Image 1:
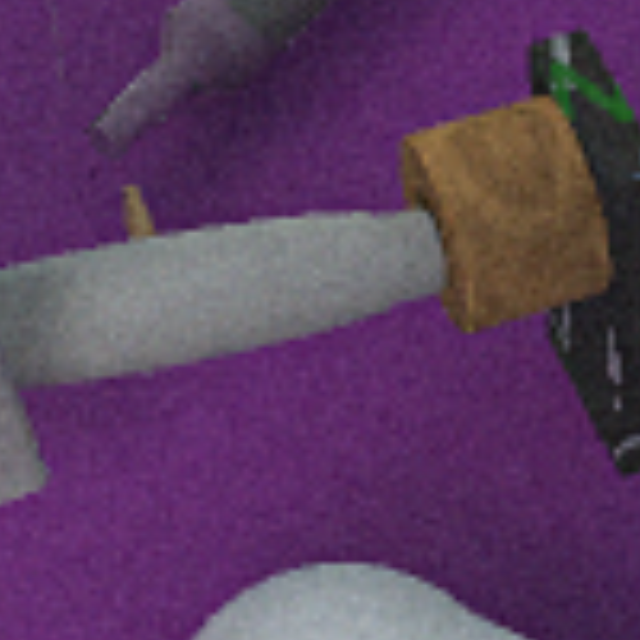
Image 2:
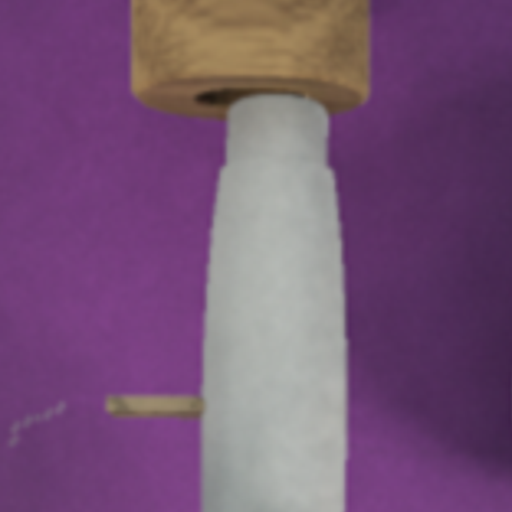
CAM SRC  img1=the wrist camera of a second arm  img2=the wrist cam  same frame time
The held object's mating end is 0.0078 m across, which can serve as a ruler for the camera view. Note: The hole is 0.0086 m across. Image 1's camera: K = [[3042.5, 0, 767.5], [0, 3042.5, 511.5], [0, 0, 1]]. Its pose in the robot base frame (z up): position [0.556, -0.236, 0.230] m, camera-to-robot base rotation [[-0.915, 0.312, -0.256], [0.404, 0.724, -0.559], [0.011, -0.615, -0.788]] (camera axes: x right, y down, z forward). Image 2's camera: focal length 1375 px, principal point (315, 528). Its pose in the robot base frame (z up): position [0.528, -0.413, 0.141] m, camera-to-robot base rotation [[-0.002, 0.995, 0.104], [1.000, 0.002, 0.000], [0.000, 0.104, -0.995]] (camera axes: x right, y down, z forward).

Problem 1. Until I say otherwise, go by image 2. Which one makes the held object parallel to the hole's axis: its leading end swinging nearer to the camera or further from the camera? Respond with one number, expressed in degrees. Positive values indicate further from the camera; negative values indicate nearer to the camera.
-9

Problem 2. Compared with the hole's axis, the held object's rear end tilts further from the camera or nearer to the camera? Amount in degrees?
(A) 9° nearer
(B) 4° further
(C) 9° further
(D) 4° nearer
A

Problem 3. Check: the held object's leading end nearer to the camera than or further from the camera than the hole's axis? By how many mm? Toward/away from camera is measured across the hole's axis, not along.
nearer, 0.6 mm
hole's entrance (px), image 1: (433, 236)
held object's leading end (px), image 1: (430, 251)
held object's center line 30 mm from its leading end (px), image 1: (97, 313)
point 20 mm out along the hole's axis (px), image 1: (218, 302)
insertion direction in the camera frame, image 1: [0.91, -0.31, 0.26]
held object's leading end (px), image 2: (277, 111)
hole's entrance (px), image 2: (250, 99)
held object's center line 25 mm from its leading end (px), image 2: (273, 426)
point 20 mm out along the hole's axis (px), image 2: (251, 354)
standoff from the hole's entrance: 1.0 mm
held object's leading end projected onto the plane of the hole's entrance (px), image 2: (277, 98)
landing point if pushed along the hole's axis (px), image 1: (440, 248)

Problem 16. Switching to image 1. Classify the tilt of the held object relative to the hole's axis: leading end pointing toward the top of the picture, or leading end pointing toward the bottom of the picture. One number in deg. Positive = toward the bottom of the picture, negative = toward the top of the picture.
6

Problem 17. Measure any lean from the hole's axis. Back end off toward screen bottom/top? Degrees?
Toward screen top, 6°
